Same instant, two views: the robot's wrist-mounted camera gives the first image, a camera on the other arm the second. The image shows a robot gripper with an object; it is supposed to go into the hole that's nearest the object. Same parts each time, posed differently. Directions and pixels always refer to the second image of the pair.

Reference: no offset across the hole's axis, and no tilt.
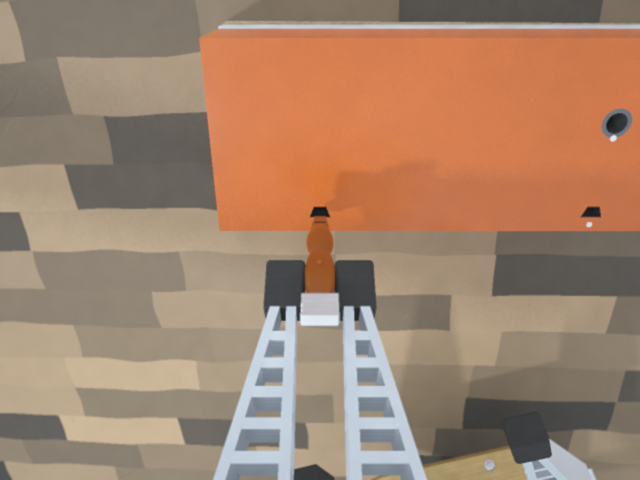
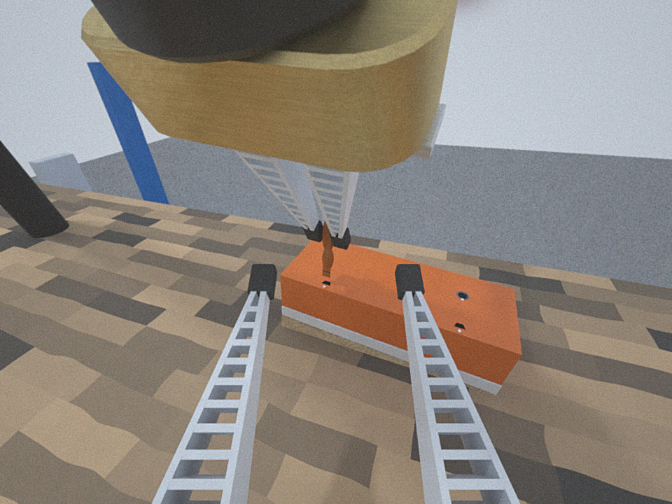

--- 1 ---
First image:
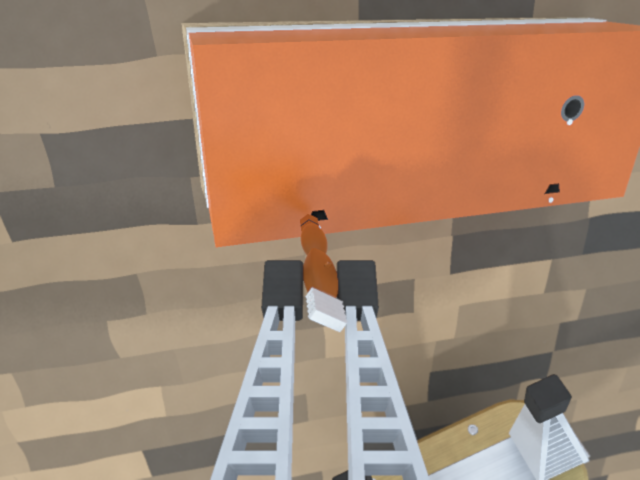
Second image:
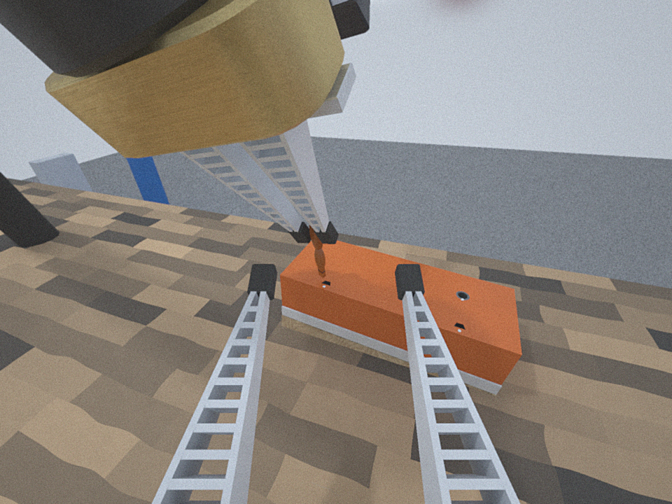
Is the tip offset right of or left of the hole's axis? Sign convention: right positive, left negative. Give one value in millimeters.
-3.4
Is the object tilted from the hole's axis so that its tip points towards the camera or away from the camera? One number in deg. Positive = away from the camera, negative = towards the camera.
-4
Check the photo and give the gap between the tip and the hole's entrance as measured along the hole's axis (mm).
4.7

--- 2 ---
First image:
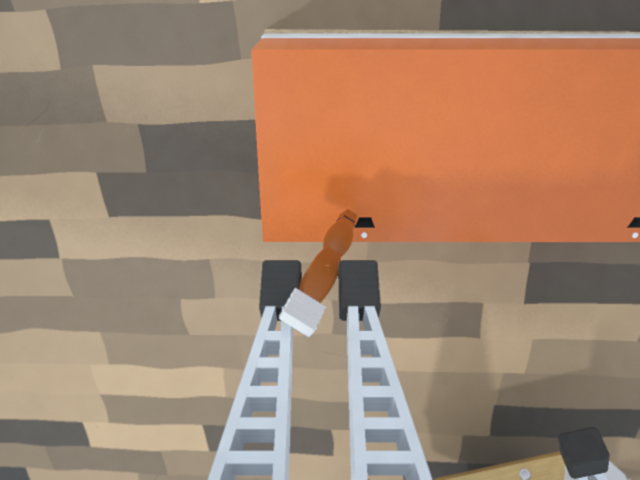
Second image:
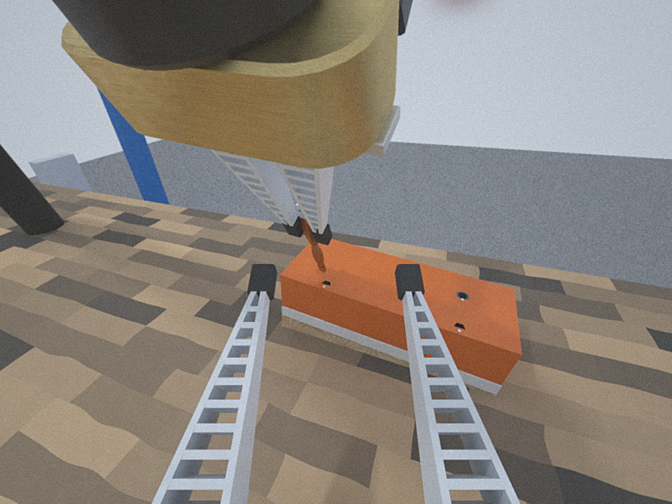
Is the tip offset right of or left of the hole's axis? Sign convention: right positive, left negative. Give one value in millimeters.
-3.0
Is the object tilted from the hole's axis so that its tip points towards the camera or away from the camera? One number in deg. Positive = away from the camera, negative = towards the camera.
-2
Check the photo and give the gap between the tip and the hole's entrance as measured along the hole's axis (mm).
5.8
